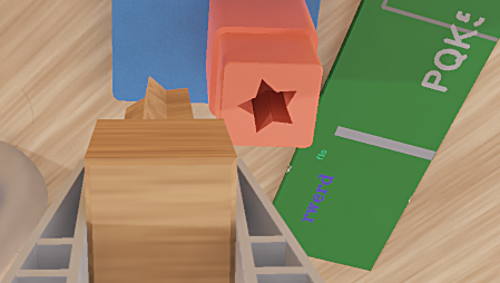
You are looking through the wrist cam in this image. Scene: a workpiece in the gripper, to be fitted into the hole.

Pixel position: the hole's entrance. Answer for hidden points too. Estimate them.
[269, 106]
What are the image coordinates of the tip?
[160, 107]
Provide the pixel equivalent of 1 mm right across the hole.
3.3
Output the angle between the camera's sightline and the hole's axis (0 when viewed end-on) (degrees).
29°
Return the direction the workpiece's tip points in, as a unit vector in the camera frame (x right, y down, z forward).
[-0.02, -0.28, 0.96]
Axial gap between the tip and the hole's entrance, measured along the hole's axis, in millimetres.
18.7 mm
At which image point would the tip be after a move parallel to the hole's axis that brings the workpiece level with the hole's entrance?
[161, 77]
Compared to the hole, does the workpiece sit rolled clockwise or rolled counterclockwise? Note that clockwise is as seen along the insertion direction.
Counterclockwise
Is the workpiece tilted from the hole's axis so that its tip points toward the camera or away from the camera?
Away
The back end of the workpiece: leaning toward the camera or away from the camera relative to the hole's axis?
Toward
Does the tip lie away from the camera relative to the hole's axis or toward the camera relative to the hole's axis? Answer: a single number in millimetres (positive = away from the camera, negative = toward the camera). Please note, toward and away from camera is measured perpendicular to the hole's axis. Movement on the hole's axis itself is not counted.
-13.3
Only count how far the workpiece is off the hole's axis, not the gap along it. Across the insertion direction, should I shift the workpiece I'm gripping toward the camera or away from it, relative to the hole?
I should shift it away from the camera.
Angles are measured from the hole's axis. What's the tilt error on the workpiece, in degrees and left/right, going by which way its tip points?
3° left
